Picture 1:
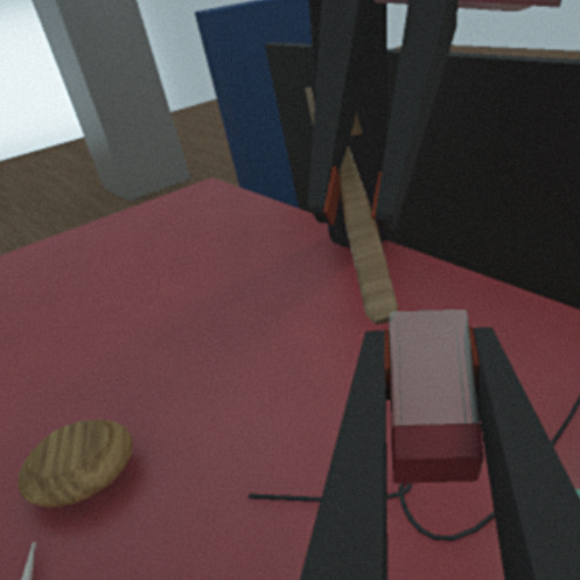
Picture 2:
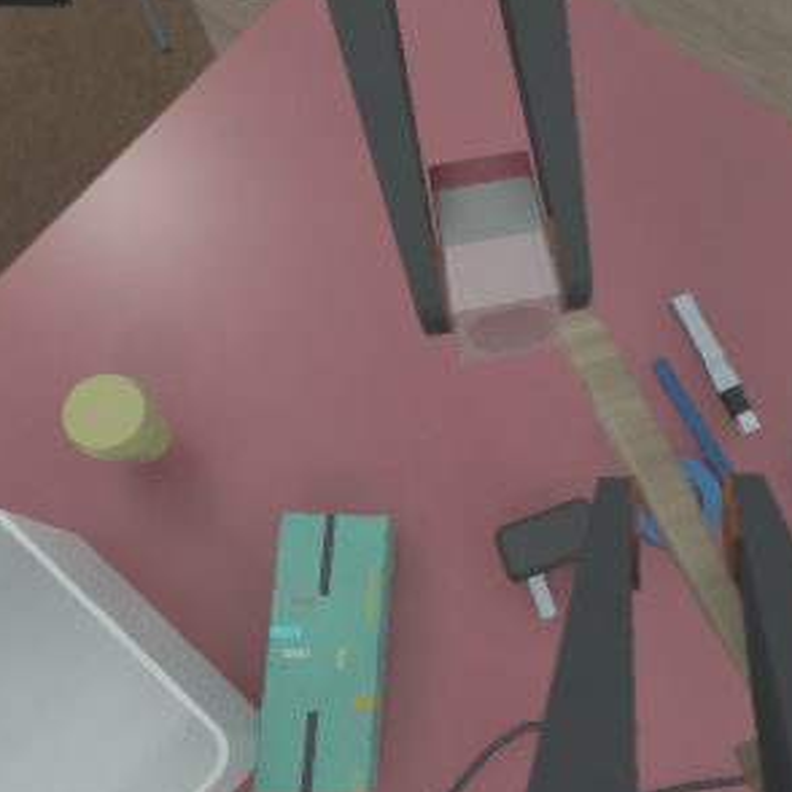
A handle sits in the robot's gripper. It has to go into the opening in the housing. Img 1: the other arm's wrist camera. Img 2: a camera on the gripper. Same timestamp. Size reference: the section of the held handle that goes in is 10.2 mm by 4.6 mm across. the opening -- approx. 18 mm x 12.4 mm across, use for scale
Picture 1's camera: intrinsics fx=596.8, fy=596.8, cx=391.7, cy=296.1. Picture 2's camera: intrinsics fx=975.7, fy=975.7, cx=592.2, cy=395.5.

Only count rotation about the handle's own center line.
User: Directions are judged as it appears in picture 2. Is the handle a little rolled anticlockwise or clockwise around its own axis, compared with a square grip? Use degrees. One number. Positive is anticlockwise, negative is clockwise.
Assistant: -9
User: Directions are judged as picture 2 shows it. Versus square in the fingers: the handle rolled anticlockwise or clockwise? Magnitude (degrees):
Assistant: 9 degrees clockwise
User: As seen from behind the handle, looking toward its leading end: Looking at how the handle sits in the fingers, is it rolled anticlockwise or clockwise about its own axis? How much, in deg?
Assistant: 9 degrees clockwise
